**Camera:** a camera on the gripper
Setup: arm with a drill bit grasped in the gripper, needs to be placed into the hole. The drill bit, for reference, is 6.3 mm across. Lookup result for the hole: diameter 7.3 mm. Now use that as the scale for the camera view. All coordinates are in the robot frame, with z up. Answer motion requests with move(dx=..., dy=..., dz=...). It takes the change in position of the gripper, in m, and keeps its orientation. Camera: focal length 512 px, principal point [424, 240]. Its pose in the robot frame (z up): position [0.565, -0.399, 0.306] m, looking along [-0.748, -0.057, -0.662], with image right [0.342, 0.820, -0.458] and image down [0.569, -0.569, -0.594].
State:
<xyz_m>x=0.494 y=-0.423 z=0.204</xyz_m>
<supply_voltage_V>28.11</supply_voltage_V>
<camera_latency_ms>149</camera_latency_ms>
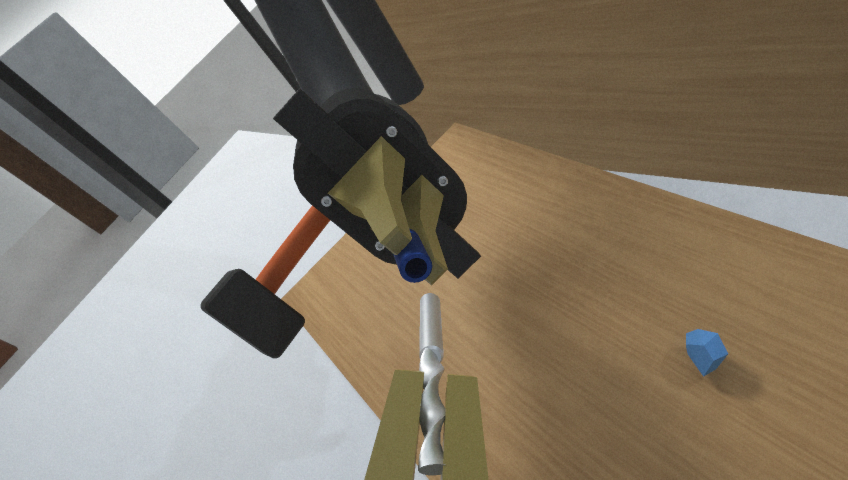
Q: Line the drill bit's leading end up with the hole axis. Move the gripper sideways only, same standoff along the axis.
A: move(dx=-0.002, dy=0.002, dz=0.007)
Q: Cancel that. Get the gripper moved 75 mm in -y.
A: move(dx=0.000, dy=-0.075, dz=0.000)
